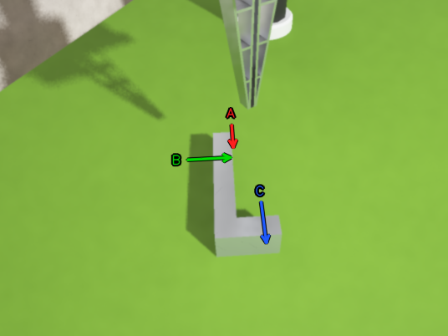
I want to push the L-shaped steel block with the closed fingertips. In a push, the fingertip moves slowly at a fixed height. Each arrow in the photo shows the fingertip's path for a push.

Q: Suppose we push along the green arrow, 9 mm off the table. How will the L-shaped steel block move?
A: It slides, and turns clockwise by about 15° (seen from above).
